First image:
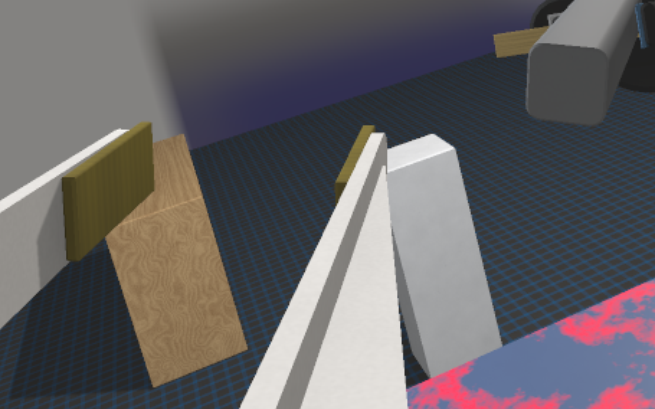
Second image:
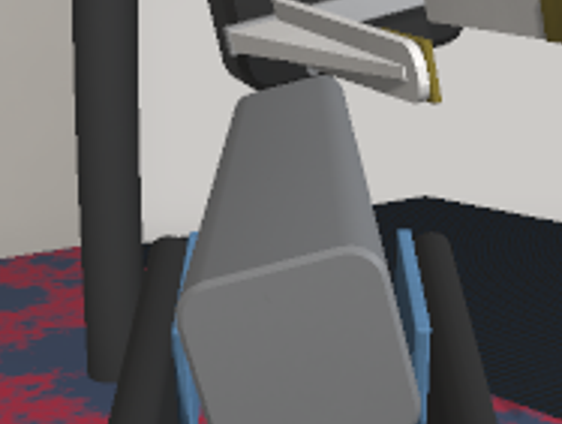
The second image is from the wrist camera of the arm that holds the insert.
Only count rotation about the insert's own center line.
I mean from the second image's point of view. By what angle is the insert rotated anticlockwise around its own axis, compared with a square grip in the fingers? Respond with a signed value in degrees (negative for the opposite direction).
14
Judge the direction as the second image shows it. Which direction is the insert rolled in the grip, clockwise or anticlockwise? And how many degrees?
14° anticlockwise
